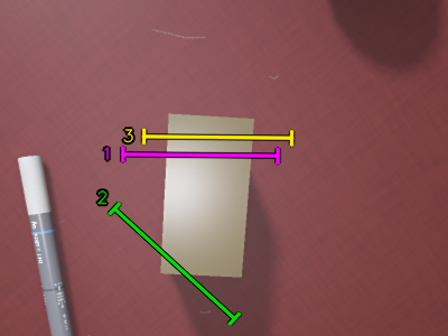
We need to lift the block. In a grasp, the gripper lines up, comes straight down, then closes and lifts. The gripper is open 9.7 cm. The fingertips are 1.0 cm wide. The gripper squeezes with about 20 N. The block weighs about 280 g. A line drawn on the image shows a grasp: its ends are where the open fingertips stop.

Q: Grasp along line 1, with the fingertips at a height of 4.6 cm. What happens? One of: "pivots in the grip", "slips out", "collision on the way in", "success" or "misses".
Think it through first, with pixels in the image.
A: Open fingertips: (122, 154) and (277, 155)
Way in: clear.
The fingers overlap it by 2.6 cm from their tips.
Width at the pads: 4.7 cm
Once gripped, the pads press on it head-on.
Weight: about 280 g
Center of mass: (200, 196), 2.6 cm horizontally from the middle of where it's gripped
The pads can hold that.
Answer: success
